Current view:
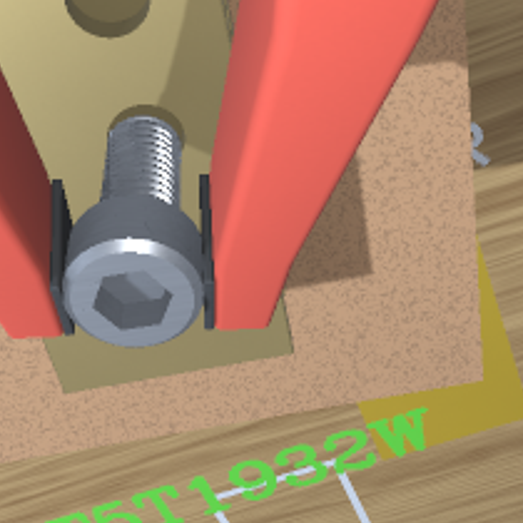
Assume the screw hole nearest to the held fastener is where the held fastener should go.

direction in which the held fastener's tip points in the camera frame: [-0.03, -0.64, 0.77]
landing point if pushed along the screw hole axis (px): [145, 114]
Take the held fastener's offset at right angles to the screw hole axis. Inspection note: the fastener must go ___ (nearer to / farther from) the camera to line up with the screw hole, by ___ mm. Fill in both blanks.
Farther from, 4.6 mm
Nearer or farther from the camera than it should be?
nearer
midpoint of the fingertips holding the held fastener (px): [139, 281]
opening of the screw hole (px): [146, 138]
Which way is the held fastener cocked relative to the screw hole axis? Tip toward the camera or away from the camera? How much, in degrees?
0 degrees
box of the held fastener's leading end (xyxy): [108, 114, 181, 176]
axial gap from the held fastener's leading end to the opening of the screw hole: 9.9 mm
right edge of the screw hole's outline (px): [185, 139]
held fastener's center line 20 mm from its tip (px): [138, 220]
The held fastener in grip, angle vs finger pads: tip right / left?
right
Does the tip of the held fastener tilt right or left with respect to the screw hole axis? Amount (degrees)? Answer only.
2 degrees right
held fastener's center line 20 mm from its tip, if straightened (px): [143, 220]
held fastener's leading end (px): [144, 146]
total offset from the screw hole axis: 4.6 mm
